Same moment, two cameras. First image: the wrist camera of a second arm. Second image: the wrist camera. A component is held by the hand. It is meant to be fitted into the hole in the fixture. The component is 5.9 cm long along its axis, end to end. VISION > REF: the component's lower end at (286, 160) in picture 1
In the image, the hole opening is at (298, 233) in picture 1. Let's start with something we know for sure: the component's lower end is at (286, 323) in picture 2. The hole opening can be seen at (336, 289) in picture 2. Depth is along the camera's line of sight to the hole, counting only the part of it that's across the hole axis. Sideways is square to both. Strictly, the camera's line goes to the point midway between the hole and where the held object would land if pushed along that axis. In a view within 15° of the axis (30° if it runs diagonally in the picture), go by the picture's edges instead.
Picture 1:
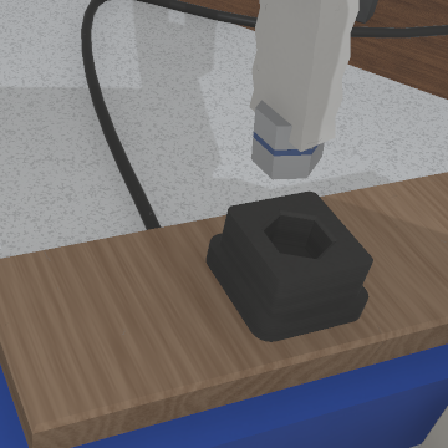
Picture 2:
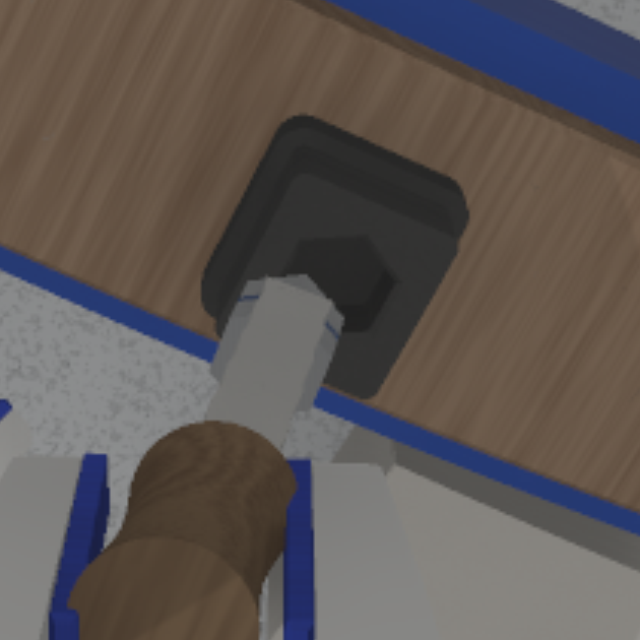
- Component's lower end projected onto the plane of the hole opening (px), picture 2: (285, 255)
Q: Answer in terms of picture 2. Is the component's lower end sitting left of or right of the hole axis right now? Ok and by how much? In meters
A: Left, 0.0054 m
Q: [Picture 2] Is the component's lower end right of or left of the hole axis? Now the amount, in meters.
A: Left, 0.0054 m
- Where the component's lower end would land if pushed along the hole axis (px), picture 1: (263, 235)
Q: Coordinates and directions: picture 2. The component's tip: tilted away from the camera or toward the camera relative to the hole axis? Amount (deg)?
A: Away, 5°
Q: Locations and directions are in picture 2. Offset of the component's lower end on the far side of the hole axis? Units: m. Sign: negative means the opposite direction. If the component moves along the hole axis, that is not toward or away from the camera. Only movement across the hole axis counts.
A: -0.0045
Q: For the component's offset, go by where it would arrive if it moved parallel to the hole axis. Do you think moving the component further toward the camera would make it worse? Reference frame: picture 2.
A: Yes
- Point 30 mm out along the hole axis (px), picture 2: (346, 421)
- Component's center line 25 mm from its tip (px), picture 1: (303, 24)
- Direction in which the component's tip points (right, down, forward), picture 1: [0.09, 0.65, 0.75]
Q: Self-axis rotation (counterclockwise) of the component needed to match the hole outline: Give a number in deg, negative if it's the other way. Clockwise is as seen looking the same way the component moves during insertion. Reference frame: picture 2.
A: -6
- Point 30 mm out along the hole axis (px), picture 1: (347, 92)
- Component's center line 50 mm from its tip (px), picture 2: (187, 566)
